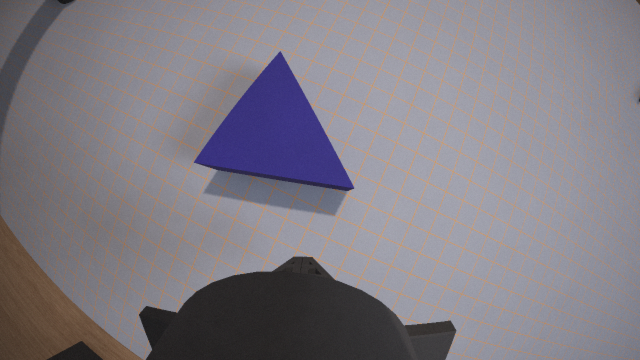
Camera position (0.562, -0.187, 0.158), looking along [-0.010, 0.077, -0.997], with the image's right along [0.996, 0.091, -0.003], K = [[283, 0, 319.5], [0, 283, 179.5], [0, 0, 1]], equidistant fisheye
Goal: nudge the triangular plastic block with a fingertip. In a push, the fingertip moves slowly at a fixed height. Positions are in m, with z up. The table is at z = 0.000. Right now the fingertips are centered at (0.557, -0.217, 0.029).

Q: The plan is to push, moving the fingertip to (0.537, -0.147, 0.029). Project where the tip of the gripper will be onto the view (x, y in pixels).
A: (275, 112)

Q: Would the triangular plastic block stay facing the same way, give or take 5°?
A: No

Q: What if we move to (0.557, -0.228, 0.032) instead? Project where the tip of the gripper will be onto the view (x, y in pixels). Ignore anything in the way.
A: (300, 288)

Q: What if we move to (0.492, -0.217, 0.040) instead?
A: (164, 249)
